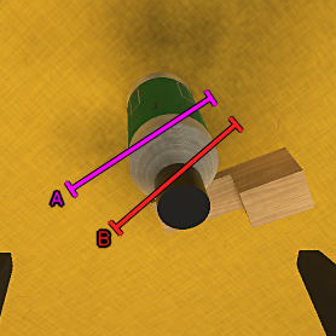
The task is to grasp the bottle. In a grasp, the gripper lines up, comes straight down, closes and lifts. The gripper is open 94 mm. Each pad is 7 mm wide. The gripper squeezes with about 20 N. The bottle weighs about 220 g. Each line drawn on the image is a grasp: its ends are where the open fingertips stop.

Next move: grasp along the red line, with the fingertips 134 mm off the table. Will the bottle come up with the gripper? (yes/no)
yes
